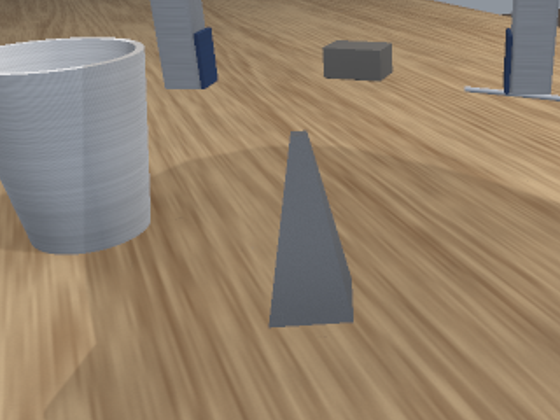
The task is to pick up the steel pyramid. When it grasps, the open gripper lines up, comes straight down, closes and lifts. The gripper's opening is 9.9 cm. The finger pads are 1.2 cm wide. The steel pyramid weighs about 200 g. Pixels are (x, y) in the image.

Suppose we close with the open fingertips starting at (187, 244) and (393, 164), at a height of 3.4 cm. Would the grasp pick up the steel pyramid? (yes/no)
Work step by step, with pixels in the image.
Way in: clear.
The fingers overlap it by 0.9 cm from their tips.
They only catch its edge, so the first finger pushes it aside.
Answer: no
